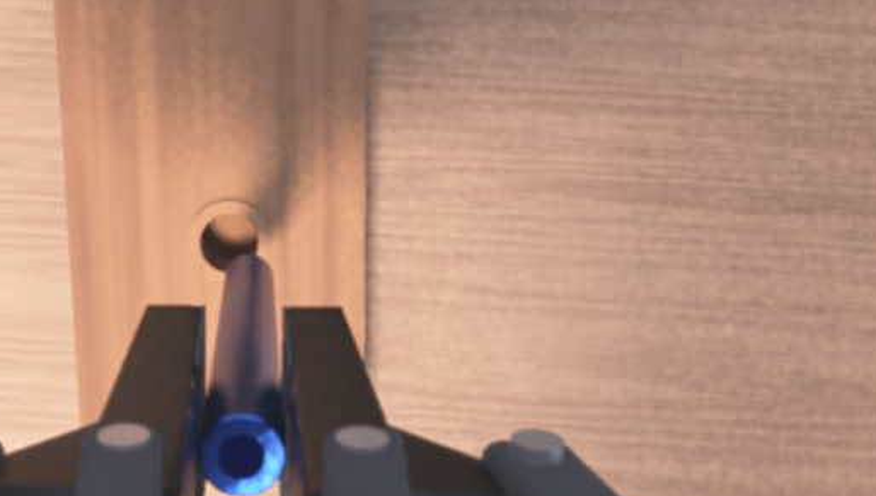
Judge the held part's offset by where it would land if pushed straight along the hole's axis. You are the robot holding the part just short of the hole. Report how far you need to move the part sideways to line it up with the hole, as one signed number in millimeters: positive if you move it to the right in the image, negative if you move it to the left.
-4 mm

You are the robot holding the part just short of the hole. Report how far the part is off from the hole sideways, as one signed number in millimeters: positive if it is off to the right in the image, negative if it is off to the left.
+4 mm

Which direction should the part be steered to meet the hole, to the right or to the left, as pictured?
It should be steered to the left.

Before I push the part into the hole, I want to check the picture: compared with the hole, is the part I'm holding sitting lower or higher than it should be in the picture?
lower

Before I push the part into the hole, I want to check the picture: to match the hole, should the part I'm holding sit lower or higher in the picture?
higher
